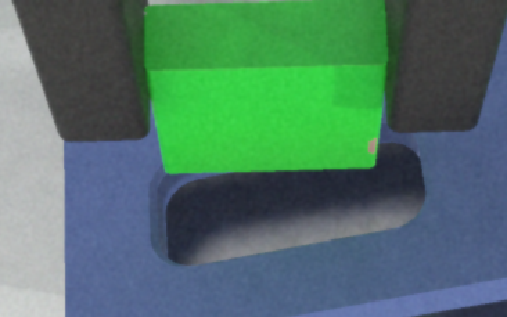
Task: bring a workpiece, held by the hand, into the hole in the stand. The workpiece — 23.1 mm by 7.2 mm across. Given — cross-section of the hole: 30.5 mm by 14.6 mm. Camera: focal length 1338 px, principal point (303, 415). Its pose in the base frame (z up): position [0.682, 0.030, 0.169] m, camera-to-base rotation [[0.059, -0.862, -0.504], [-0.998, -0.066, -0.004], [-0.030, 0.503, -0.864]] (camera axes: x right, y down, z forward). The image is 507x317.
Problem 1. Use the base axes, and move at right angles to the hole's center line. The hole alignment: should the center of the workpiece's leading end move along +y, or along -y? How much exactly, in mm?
-y, 1 mm
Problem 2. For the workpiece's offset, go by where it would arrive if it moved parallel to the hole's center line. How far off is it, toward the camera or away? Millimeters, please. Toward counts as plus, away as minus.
-3 mm
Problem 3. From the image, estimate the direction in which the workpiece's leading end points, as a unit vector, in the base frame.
[-0.72, -0.01, -0.69]
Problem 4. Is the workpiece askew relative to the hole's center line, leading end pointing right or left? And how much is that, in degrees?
Left, 8°
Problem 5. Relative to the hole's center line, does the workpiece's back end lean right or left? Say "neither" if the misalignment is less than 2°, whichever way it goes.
Right
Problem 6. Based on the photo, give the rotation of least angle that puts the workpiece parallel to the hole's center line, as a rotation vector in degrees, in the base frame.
[-9, 10, 9]
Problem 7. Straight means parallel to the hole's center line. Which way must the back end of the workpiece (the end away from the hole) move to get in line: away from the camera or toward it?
Away from the camera
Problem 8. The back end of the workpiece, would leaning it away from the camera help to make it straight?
Yes
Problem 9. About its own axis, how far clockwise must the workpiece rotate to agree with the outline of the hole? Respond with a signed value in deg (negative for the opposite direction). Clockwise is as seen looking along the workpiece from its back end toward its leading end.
-4
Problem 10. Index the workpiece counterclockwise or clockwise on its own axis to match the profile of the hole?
Counterclockwise
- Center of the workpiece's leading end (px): (269, 141)
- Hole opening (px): (286, 189)
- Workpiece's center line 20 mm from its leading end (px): (266, 42)
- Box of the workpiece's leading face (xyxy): [163, 108, 375, 174]
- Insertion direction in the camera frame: [0.19, 0.44, 0.88]
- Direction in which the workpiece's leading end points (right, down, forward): [-0.01, 0.28, 0.96]
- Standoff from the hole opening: 5 mm
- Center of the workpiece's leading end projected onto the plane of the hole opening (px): (278, 167)
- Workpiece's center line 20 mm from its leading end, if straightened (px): (224, 13)
